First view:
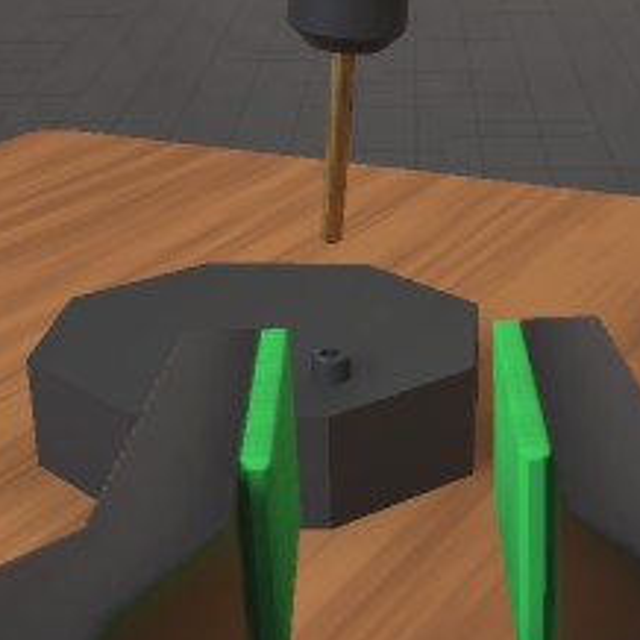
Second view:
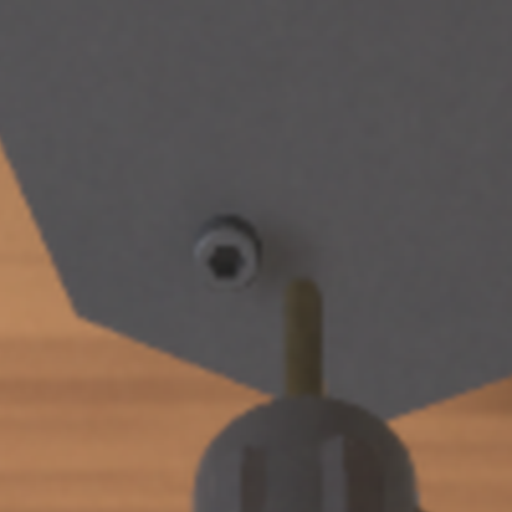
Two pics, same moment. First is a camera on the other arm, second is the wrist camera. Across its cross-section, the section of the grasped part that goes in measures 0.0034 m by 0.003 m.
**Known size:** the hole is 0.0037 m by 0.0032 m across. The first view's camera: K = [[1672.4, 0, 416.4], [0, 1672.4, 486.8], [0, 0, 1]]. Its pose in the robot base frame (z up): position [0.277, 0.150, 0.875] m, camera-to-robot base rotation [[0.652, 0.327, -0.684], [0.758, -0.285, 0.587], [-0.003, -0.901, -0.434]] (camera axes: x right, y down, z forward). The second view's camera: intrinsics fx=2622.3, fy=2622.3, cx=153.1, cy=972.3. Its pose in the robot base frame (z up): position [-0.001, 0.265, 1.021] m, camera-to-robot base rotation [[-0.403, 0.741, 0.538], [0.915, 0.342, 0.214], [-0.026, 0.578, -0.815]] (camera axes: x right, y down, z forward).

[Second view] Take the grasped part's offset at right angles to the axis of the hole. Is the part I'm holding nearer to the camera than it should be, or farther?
It's nearer than it should be.
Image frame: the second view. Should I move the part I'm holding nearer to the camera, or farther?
I should move it farther.
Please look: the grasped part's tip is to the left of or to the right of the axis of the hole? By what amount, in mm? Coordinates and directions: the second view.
6.9 mm right
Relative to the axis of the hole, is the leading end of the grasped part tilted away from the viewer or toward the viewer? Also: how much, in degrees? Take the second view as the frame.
6 degrees toward
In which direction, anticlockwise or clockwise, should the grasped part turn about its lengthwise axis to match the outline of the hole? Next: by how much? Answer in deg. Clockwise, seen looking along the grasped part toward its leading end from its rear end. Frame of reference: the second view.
Can't tell exactly from this view: probably between 17 degrees clockwise and 17 degrees anticlockwise. I'd look again from closer, or from another side.
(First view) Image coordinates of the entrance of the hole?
[331, 352]
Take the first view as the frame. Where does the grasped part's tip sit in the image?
[331, 240]
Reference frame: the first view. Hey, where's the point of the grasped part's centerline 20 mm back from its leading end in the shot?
[339, 116]
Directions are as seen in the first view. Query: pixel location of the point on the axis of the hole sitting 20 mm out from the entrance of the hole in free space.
[328, 230]
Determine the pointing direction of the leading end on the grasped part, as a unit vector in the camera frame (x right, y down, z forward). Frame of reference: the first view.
[-0.09, 0.87, 0.48]
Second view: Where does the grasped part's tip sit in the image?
[302, 292]
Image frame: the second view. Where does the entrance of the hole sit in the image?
[226, 262]
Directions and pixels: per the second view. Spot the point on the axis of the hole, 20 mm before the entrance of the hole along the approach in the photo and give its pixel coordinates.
[225, 342]
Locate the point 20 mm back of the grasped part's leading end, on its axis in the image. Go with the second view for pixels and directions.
[304, 406]
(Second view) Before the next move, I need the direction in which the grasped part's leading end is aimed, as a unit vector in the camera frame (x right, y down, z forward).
[0.04, -0.67, 0.75]
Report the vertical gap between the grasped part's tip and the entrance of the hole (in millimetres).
16.2
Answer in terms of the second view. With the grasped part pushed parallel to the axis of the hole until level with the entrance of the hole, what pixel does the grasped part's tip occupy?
[298, 229]
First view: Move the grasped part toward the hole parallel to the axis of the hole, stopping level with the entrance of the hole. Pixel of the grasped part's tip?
[333, 336]
